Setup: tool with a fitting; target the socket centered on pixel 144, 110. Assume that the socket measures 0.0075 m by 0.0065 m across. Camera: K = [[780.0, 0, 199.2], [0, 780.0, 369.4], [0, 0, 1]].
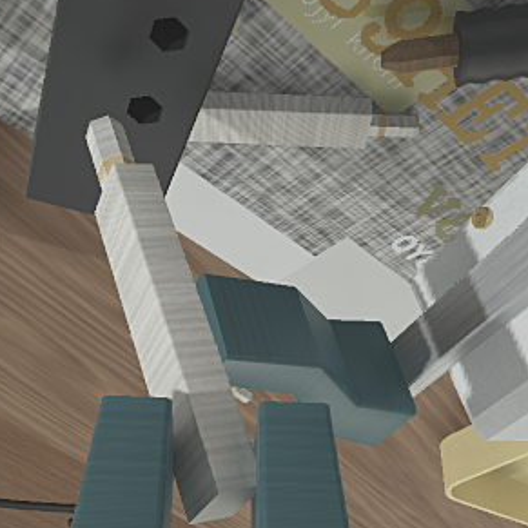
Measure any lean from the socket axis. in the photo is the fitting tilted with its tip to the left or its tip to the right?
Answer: left
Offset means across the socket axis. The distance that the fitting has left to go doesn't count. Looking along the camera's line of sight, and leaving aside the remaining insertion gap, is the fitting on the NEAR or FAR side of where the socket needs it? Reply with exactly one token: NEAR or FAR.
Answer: NEAR
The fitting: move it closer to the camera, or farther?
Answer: Farther
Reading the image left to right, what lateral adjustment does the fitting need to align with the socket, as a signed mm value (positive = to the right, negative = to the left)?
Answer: +7.1 mm
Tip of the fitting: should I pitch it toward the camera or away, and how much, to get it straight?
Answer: Away, 2.0°
